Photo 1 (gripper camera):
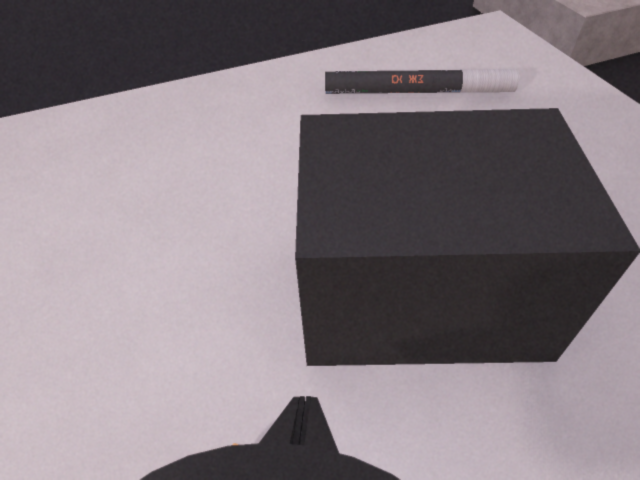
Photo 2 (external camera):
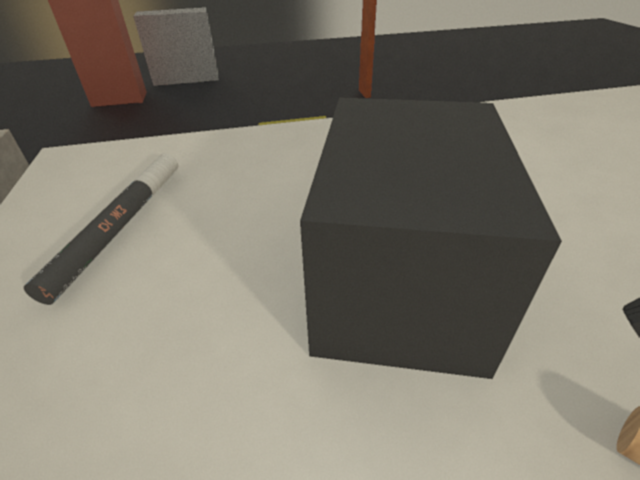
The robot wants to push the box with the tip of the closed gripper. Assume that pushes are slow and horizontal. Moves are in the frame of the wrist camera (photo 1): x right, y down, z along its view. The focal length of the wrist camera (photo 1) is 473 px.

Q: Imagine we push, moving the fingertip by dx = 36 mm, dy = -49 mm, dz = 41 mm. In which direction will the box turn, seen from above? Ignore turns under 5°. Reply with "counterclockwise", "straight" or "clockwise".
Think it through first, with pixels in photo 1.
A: The push goes from (305, 409) to (394, 258).
In photo 1, it goes mostly up.
The center of mass is at (429, 239). Projected to the push's height, it's at (430, 235).
The push's line passes left of the center of mass.
Pushing up, left of the center of mass, turns it clockwise.
Answer: clockwise
